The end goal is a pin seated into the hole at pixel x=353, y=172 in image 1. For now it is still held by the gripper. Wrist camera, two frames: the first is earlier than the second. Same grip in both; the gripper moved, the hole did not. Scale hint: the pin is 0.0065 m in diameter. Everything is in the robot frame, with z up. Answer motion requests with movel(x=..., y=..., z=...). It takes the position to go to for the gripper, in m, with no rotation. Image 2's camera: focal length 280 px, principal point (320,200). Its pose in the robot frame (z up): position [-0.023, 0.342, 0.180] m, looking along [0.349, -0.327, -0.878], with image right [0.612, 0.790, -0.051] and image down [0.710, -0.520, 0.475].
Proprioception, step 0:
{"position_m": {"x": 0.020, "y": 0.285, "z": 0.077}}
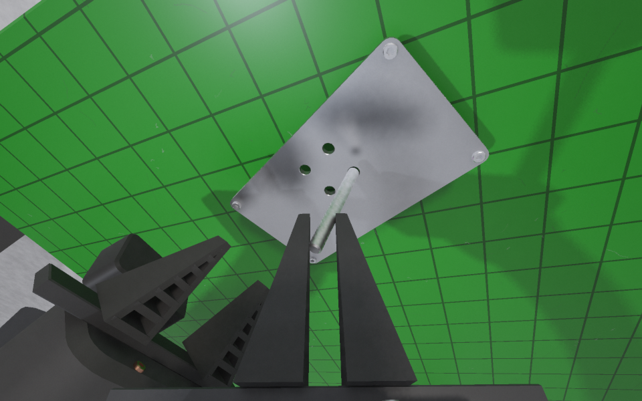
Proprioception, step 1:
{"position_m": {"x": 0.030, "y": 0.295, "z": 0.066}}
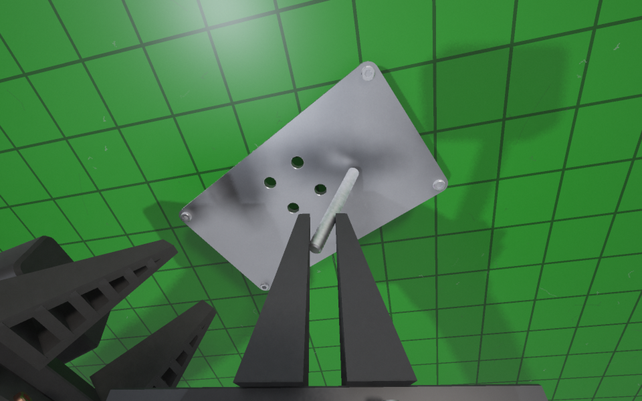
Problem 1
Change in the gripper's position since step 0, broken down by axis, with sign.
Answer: {"x": 0.010, "y": 0.010, "z": -0.011}

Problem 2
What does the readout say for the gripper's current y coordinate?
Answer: 0.295 m
